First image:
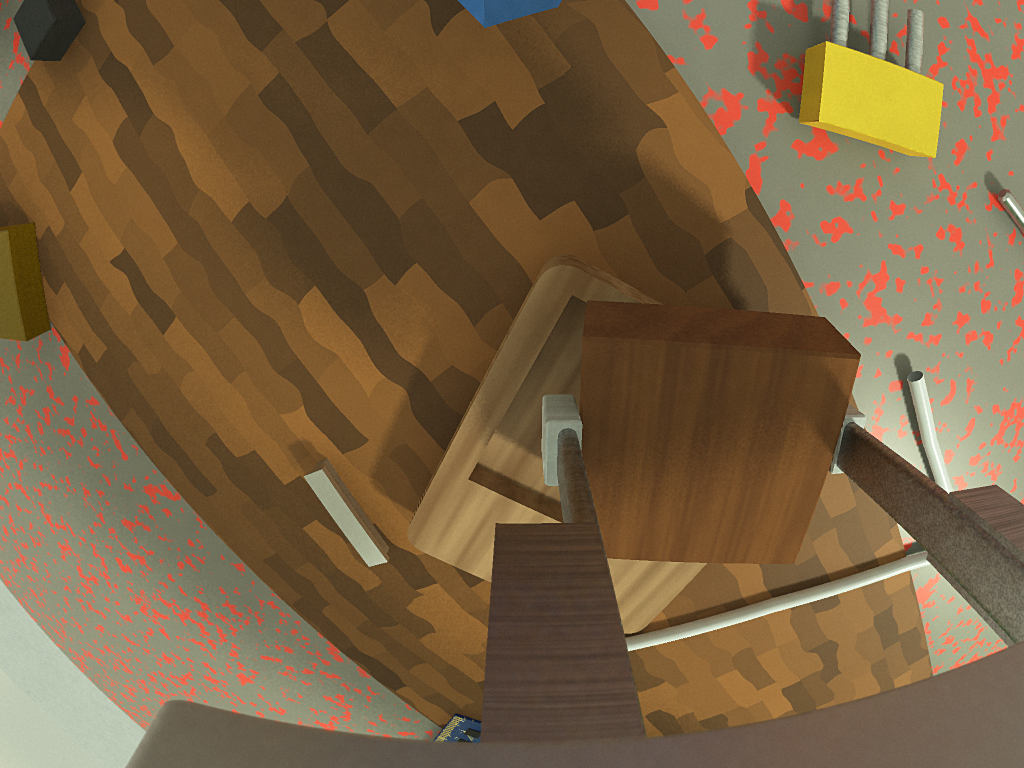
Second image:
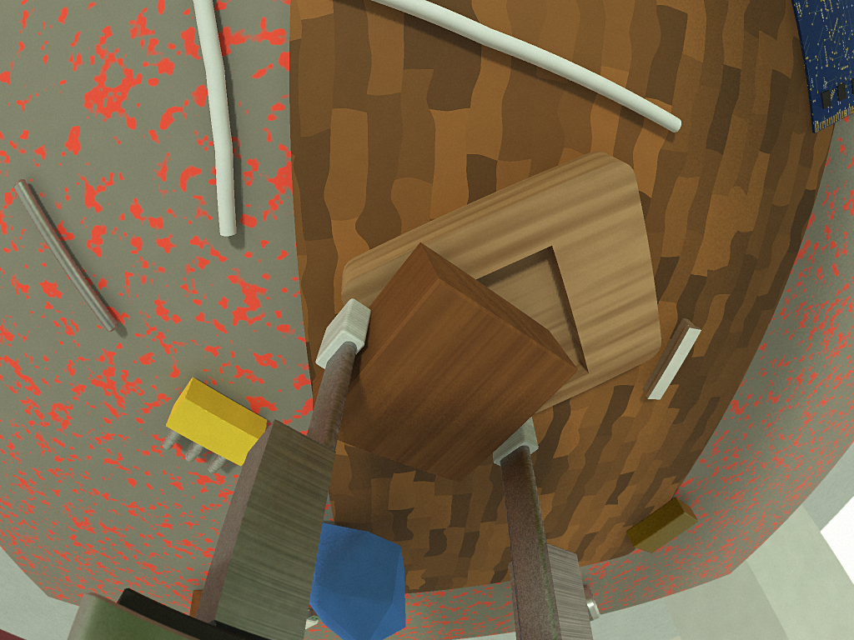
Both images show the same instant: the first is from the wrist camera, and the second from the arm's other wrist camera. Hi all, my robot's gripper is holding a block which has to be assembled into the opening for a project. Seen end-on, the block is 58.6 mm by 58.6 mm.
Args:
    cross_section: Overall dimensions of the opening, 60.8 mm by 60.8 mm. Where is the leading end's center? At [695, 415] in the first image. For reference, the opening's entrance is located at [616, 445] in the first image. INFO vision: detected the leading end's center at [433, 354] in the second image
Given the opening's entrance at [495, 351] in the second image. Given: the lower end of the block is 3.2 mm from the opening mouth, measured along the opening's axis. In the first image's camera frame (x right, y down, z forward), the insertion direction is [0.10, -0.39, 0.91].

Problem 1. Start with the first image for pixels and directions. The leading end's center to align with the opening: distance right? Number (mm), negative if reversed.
-22

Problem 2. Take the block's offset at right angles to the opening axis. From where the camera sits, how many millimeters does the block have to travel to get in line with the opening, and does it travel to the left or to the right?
22 mm, to the left

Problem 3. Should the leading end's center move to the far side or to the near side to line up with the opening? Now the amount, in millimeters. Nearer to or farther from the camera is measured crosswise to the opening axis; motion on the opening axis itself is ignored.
5 mm to the far side

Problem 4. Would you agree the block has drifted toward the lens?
Yes

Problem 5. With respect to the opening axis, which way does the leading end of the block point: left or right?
Right

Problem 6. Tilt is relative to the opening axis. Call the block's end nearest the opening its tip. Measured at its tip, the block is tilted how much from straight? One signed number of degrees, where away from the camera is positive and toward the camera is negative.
-2°

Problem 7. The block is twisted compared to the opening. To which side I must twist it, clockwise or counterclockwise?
Clockwise

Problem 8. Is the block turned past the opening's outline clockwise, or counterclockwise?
counterclockwise

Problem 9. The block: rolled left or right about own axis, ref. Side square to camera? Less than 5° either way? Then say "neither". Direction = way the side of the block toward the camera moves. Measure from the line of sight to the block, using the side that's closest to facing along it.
Right
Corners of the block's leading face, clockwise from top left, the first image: [590, 302], [820, 318], [773, 505], [580, 496]
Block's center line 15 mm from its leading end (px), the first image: [703, 447]
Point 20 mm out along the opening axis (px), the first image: [620, 487]
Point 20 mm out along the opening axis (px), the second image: [511, 389]
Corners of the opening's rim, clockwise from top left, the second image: [378, 323], [552, 245], [588, 373], [449, 434]
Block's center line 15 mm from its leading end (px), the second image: [444, 383]
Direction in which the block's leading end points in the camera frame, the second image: [-0.22, -0.52, 0.83]
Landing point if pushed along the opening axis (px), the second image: [432, 349]
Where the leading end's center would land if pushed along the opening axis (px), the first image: [693, 409]

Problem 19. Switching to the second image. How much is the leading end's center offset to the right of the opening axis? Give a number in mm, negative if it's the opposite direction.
-20

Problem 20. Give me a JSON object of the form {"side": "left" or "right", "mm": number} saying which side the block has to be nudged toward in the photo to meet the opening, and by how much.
{"side": "right", "mm": 20}

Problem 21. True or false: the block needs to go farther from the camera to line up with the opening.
True

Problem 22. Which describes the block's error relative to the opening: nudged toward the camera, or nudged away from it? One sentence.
It's nudged toward the camera.
